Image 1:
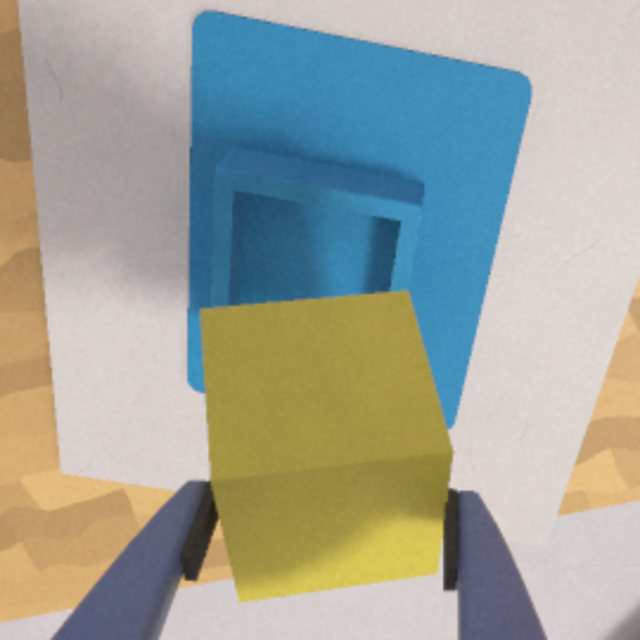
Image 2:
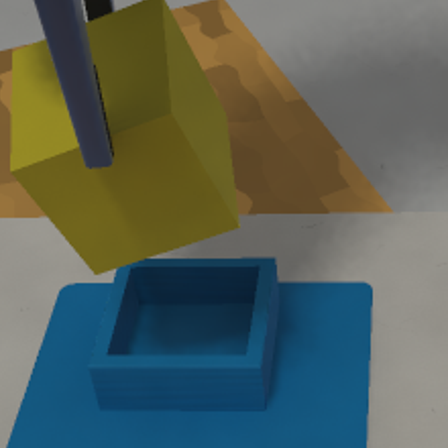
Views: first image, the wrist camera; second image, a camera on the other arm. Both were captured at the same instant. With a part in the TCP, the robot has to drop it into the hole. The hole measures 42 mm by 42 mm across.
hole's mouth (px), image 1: [309, 283]
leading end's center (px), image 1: [311, 372]
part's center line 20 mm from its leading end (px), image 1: [322, 442]
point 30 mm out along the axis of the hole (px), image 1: [293, 335]
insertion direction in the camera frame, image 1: [0.02, -0.59, 0.81]
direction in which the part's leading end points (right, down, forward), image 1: [-0.20, -0.78, 0.59]
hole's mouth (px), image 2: [185, 309]
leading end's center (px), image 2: [162, 193]
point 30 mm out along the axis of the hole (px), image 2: [171, 228]
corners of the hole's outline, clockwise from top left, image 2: [130, 267], [259, 266], [246, 355], [106, 355]
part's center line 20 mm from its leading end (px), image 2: [129, 144]
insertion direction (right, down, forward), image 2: [0.08, 0.68, 0.73]
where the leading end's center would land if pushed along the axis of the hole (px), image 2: [185, 322]
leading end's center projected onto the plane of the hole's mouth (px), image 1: [334, 285]

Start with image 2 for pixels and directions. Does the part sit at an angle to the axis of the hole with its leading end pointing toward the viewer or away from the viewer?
away

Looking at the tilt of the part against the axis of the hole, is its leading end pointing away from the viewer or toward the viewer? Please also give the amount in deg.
12° away

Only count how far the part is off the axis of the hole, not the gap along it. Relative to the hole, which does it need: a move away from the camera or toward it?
away

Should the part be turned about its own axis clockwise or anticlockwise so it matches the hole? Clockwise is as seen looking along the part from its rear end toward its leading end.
clockwise

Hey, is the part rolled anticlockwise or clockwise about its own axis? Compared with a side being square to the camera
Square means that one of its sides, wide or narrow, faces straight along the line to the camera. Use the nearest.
clockwise

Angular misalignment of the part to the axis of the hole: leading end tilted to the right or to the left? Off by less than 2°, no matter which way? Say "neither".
right

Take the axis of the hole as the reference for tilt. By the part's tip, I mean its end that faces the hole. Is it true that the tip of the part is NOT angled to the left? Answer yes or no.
yes
